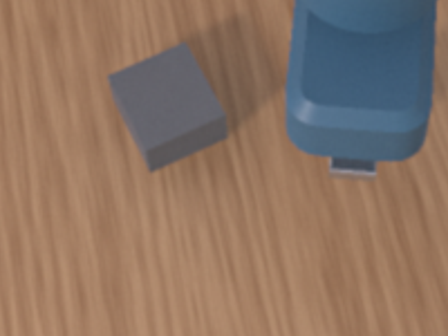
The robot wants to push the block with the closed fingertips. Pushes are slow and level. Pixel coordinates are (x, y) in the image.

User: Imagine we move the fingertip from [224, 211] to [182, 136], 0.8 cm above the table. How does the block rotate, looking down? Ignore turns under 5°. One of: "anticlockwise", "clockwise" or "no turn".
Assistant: no turn
